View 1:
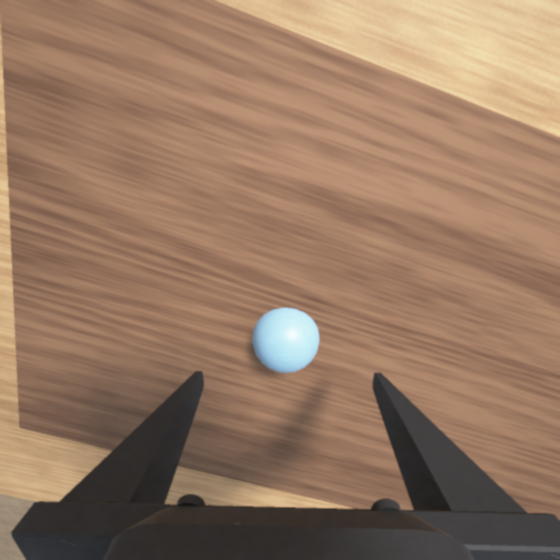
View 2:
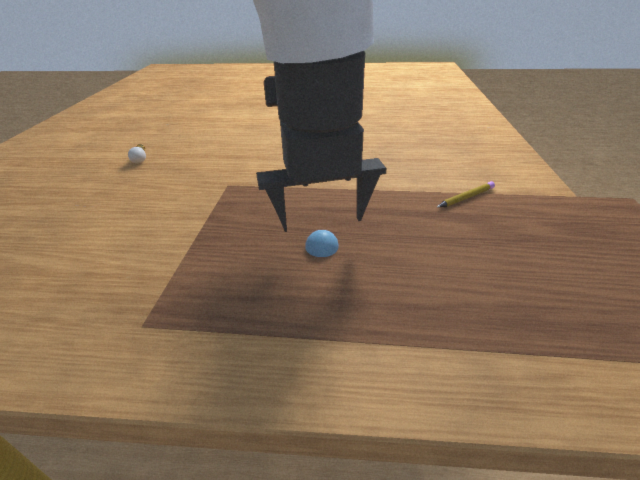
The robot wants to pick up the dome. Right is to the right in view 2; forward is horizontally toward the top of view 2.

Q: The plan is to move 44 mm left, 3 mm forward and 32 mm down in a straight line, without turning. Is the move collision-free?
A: No
